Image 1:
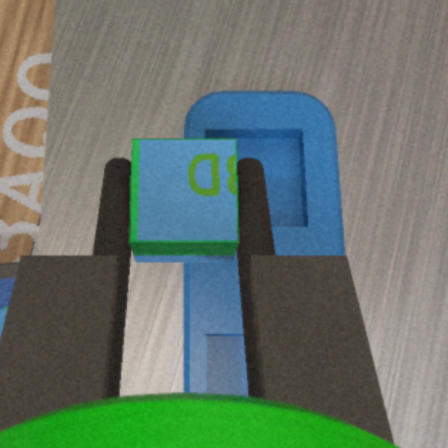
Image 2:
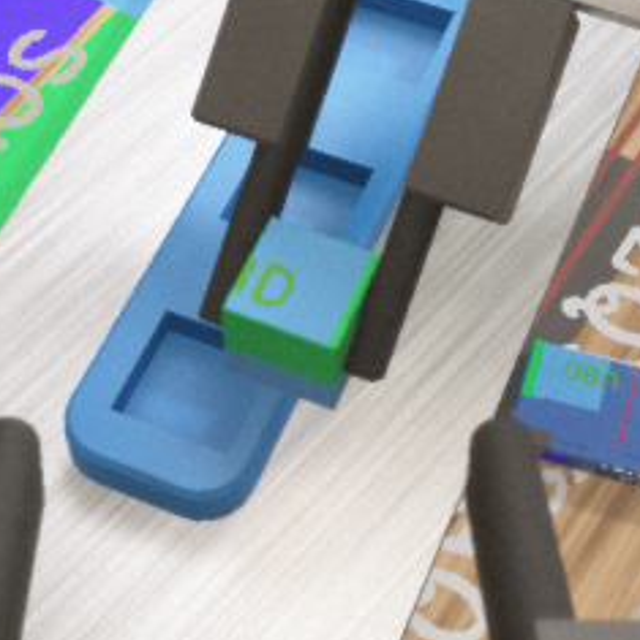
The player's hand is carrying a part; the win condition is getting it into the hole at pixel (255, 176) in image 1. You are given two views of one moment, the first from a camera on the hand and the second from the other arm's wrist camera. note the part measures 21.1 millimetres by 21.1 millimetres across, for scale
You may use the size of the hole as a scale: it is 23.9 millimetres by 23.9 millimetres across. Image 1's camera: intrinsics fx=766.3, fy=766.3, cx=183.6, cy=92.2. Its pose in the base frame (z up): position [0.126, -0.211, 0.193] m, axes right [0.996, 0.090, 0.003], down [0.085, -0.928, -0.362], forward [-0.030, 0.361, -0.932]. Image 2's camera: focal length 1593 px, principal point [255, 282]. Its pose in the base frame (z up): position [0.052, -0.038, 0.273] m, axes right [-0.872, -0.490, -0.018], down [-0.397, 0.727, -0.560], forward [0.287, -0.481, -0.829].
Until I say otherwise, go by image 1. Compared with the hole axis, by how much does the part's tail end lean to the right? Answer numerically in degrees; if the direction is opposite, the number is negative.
0
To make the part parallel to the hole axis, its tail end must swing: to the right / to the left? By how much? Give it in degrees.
0°
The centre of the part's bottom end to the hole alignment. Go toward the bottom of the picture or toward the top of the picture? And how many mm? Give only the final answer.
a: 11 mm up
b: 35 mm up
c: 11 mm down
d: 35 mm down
a
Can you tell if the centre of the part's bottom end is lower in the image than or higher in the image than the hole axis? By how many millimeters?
lower, 11 mm
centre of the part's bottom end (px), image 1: [184, 215]
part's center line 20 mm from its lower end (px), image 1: [184, 191]
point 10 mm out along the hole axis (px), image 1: [259, 165]
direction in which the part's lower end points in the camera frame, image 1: [0.00, 0.39, 0.92]
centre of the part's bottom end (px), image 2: [303, 345]
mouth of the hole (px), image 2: [196, 380]
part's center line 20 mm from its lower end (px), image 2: [302, 286]
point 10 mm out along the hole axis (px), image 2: [193, 352]
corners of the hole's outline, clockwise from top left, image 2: [166, 309], [280, 351], [227, 455], [109, 409]
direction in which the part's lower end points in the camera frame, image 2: [0.03, 0.54, 0.84]
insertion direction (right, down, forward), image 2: [0.02, 0.56, 0.83]
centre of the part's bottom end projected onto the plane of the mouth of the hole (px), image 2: [302, 365]
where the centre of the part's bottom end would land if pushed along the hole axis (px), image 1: [183, 222]
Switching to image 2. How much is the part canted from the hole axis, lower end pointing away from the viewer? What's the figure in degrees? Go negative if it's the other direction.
1
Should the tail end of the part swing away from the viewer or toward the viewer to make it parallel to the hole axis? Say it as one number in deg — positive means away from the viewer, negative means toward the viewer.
1
